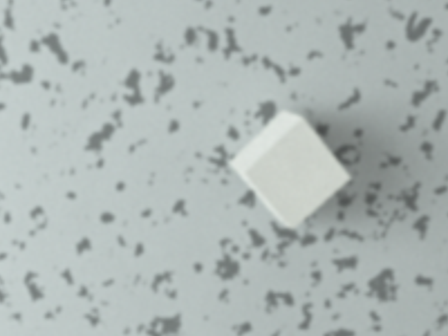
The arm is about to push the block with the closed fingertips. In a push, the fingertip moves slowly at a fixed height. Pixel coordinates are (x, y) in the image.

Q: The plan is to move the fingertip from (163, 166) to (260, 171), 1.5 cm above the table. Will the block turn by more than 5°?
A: No.
